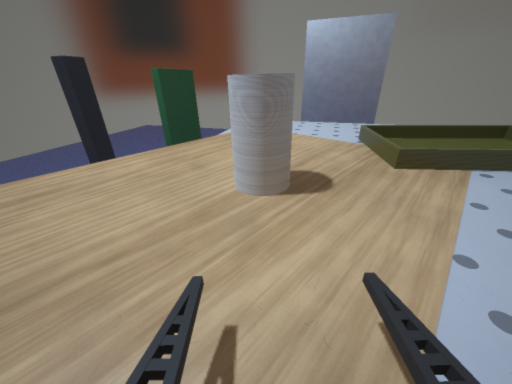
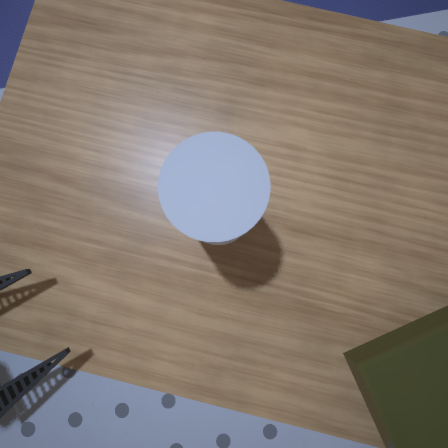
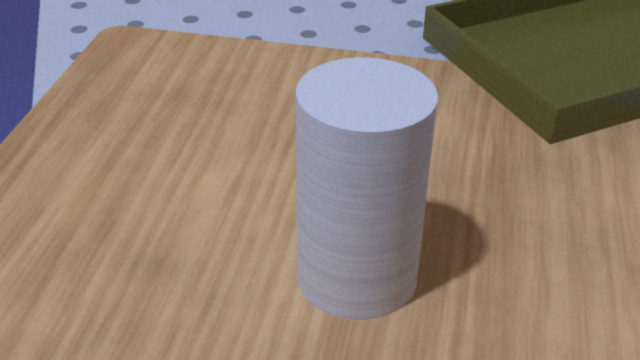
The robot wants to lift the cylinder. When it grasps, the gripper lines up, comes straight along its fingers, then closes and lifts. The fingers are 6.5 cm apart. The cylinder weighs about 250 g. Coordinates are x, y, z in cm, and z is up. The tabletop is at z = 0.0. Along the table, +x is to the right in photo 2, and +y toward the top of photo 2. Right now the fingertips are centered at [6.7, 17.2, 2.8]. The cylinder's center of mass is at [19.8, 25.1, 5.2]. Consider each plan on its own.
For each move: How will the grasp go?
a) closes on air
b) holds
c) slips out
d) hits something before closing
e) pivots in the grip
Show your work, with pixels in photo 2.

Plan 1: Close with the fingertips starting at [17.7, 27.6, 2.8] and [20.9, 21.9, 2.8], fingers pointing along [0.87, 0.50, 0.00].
Open fingertips: [191, 178] and [230, 248]
Their height above the table: 2.8 cm
Way in: clear.
The fingers overlap it by 2.2 cm from their tips.
Width at the pads: 5.5 cm
Once gripped, the pads press on it about 10° from head-on.
Weight: about 250 g
Center of mass: [216, 203]
The pads can hold that.
Answer: b

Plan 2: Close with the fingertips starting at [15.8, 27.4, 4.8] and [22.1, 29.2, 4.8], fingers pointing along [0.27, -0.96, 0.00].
Open fingertips: [162, 173] and [247, 150]
Their height above the table: 4.8 cm
Way in: clear.
Between the pads: nothing. They close 0.4 cm short of it.
Answer: a

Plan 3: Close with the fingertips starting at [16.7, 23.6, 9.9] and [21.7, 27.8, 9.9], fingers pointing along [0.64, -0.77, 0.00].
Open fingertips: [155, 216] and [249, 140]
Their height above the table: 9.9 cm
Way in: clear.
The fingers overlap it by 2.1 cm from their tips.
Width at the pads: 5.5 cm
Once gripped, the pads press on it about 20° from head-on.
Weight: about 250 g
Center of mass: [216, 203]
The pads can hold that.
Answer: b
